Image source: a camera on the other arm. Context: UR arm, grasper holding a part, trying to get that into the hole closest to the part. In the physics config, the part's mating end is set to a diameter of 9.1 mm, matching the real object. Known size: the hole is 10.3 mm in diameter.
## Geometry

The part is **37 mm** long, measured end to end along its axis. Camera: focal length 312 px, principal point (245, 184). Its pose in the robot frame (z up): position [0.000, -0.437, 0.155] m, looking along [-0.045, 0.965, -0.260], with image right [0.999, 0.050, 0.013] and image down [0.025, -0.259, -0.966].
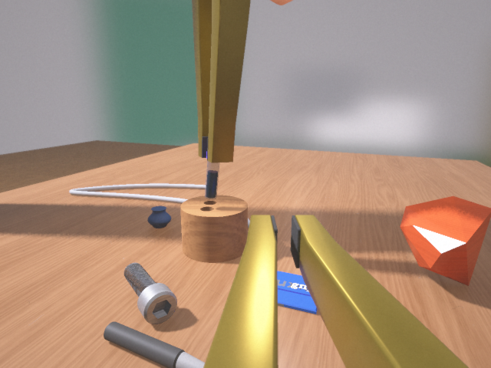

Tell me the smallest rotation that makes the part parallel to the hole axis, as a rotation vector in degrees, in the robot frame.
[0, -5, 0]
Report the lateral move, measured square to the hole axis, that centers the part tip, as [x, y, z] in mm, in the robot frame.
[-2.6, -1.6, 0.0]
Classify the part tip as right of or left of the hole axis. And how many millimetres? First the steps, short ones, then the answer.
Tip at (210, 197), hole at (207, 208)
Gap along the axis ≈ 8.6 mm
Pushed straight in, it lands at (210, 208)
Its miss has a component of 3.8 px right
Scale that way ≈ 1.32 px/mm
Offset = 3.8 / 1.32 = 2.9 mm
=> 2.9 mm right
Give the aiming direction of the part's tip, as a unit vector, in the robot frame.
[-0.09, 0.00, -1.00]
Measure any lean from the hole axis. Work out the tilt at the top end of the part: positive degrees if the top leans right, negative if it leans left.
+5°
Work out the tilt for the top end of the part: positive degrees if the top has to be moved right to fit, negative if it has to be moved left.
-5°
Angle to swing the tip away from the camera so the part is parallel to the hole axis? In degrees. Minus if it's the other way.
-1
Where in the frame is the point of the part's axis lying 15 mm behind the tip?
(212, 178)
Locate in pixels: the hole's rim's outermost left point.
(200, 209)
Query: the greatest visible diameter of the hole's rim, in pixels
14
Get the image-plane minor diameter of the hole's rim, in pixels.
5
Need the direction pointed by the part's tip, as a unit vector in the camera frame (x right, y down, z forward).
[-0.11, 0.96, 0.26]
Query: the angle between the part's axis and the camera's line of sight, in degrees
72
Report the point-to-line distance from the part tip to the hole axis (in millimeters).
3.1
